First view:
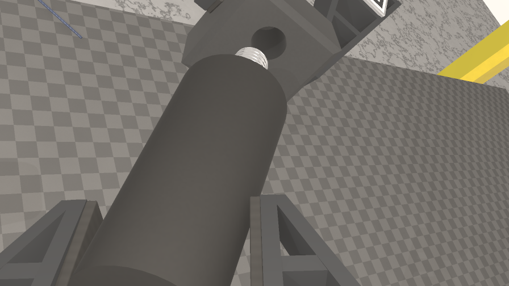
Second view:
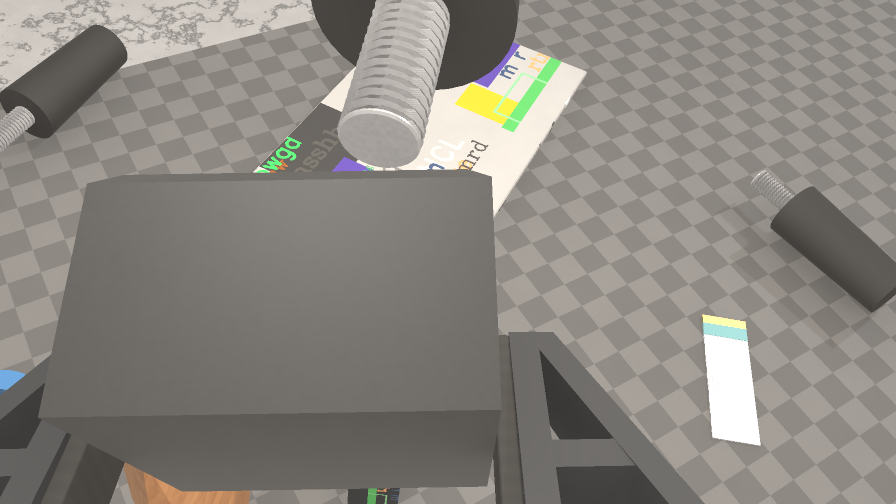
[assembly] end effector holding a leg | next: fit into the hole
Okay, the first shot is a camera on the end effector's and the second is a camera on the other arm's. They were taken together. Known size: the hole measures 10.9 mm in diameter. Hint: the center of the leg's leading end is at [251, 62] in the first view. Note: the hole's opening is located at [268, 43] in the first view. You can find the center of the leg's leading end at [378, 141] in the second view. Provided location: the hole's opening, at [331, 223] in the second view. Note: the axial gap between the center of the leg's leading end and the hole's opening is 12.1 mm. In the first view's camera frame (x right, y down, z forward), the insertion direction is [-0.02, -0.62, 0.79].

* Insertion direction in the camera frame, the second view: [0.02, 0.90, -0.43]
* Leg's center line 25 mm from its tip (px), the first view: [229, 111]
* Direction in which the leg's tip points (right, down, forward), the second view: [-0.15, 0.83, -0.54]
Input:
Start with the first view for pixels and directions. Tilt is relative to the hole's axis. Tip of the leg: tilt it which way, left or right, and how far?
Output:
12° to the left
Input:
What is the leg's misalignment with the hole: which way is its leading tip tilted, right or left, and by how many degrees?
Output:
Right, 12 degrees
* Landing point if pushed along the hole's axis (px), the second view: [376, 237]
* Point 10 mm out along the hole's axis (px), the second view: [336, 141]
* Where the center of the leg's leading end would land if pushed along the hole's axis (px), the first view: [250, 43]
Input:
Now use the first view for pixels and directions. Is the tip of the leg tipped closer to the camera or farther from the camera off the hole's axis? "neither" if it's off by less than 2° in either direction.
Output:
neither
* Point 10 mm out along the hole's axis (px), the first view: [270, 59]
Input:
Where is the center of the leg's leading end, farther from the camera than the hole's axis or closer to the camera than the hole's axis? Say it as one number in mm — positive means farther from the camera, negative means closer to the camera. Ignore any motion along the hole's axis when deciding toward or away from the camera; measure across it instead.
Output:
0
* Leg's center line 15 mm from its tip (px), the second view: [403, 50]
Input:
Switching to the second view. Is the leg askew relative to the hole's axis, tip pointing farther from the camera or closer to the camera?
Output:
Closer
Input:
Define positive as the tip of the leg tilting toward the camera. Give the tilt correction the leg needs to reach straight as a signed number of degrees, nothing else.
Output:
-7
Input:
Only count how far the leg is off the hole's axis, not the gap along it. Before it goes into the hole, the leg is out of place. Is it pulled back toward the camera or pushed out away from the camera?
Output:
Pushed out
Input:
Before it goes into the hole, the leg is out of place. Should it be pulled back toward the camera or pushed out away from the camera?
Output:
Pulled back
